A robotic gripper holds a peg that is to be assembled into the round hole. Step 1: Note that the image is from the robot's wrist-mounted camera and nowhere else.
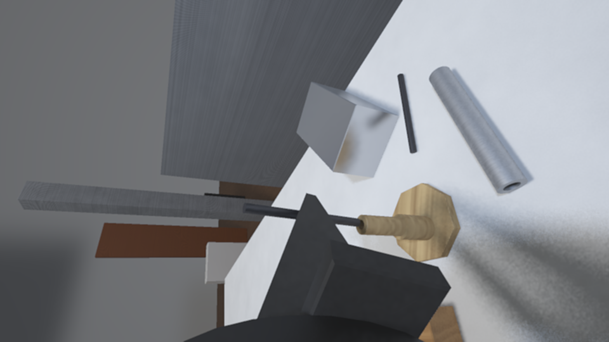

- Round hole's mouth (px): [361, 224]
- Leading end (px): [357, 222]
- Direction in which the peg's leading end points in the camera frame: [0.87, 0.18, 0.46]
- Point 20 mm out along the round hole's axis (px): [331, 223]
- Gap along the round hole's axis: 3 mm
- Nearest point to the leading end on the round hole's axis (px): [357, 224]
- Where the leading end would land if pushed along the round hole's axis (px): [360, 222]
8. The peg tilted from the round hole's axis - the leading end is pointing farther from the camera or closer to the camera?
Farther
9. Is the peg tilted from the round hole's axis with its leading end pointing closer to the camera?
No
